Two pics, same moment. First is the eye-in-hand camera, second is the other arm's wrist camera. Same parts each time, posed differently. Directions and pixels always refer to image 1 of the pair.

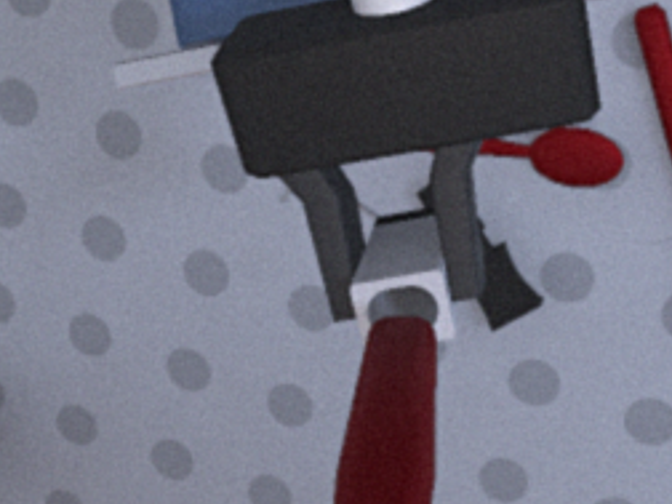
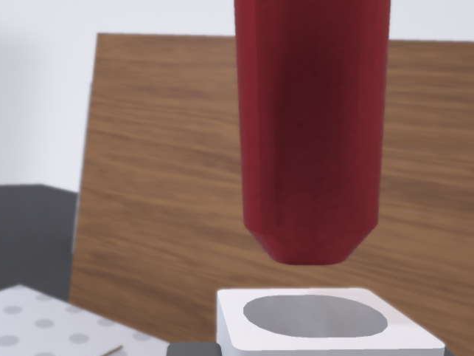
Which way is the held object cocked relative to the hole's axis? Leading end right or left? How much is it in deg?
Left, 2 degrees
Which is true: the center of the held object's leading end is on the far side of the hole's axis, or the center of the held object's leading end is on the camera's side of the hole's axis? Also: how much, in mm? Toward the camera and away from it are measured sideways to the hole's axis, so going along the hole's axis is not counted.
Far side, 1.7 mm
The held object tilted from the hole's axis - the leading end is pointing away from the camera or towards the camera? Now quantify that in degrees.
Away, 8 degrees
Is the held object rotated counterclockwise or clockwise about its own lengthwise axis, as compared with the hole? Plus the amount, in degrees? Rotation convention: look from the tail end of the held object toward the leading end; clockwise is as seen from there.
Clockwise, 12 degrees
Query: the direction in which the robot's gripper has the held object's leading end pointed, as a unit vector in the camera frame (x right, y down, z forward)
[0.00, -0.13, 0.99]

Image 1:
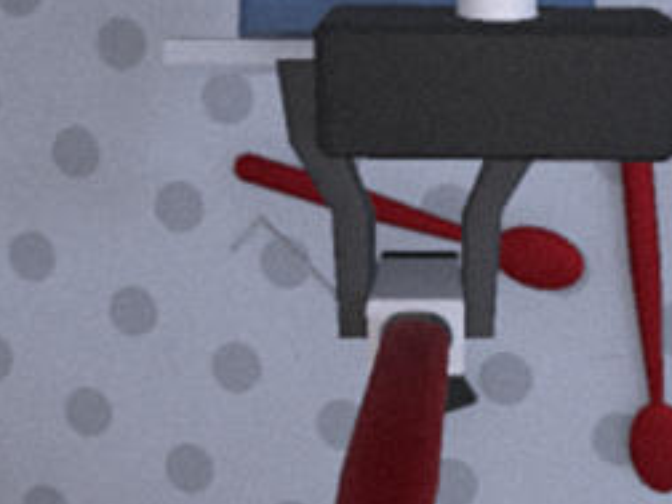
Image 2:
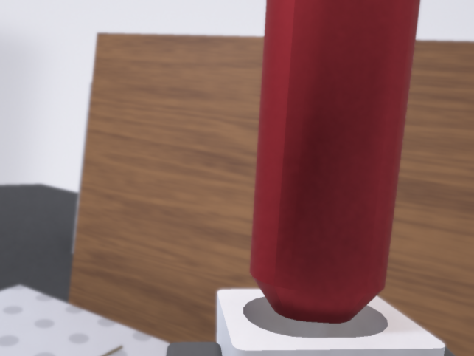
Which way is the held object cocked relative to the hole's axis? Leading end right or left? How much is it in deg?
Right, 2 degrees
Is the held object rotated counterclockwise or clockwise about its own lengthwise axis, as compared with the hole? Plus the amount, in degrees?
Clockwise, 5 degrees
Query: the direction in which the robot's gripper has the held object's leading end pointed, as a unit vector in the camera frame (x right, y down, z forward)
[0.04, -0.11, 0.99]

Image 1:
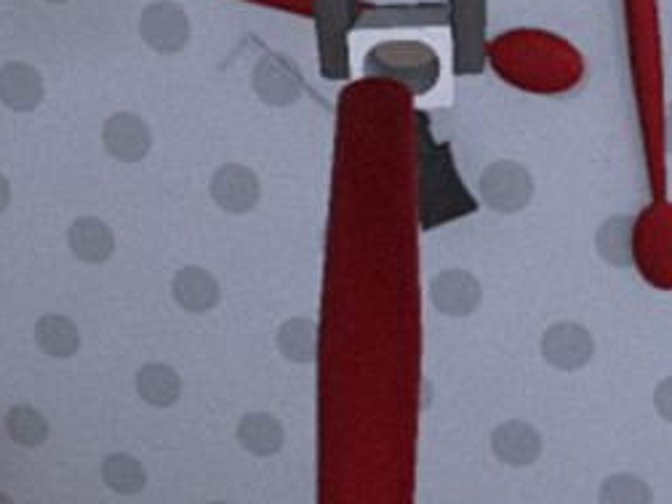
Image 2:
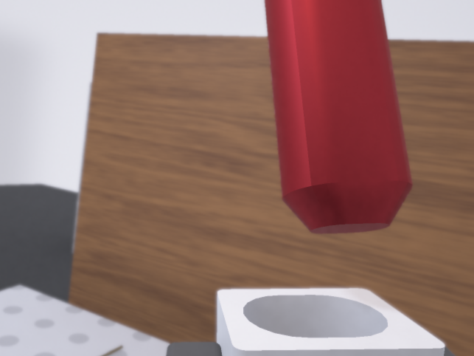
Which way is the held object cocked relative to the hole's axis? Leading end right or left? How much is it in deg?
Left, 2 degrees
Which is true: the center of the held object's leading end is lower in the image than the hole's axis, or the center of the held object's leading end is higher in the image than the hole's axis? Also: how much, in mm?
Lower, 2.3 mm
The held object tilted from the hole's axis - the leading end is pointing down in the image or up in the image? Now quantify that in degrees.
Up, 22 degrees
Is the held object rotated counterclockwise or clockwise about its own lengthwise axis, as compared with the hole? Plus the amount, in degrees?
Clockwise, 2 degrees
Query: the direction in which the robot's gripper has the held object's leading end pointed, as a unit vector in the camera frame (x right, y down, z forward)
[-0.04, -0.59, 0.81]

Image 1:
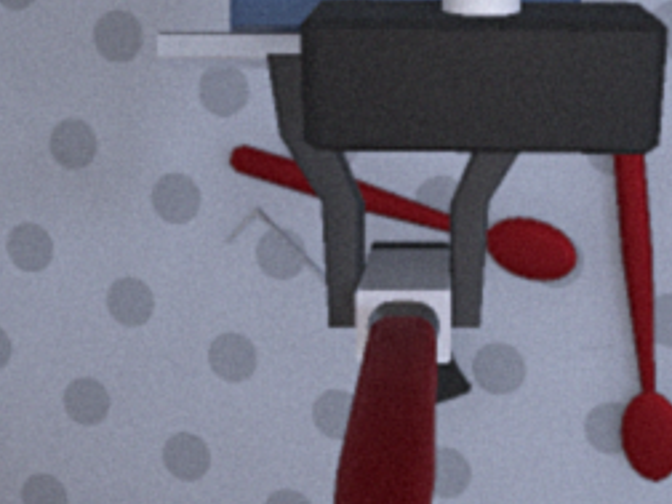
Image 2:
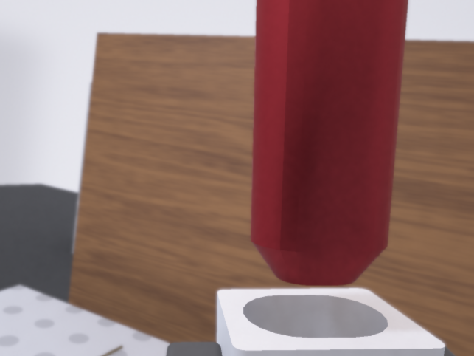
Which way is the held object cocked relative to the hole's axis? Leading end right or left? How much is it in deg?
0 degrees
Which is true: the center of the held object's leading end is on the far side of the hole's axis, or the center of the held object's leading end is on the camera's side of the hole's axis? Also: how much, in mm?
0.0 mm
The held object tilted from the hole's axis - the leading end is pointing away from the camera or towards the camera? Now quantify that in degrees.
0 degrees
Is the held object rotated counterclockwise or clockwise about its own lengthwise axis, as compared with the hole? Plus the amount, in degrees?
0 degrees
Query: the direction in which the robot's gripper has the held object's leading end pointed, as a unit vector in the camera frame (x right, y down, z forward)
[0.00, -0.13, 0.99]

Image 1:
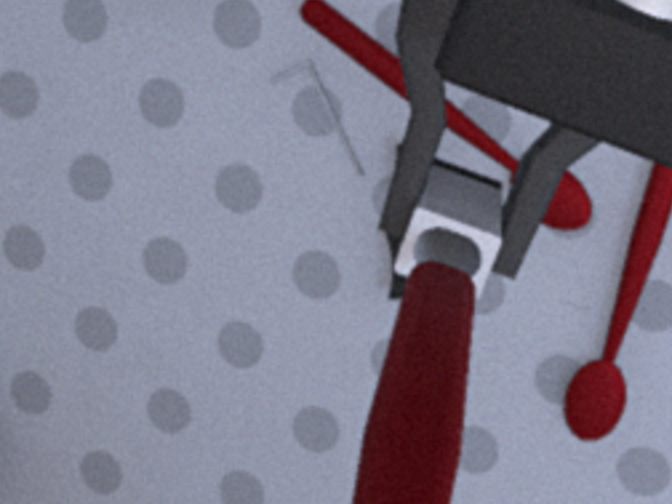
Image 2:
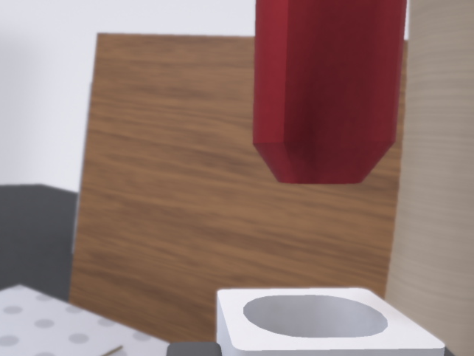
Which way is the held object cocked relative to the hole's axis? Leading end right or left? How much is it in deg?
0 degrees
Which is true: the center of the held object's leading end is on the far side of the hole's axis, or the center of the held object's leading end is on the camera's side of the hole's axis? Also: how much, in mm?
Far side, 0.1 mm
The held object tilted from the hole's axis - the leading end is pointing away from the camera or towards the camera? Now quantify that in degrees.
0 degrees
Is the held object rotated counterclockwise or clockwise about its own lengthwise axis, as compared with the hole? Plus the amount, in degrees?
0 degrees
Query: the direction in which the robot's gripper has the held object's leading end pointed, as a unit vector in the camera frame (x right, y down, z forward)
[0.07, -0.23, 0.97]
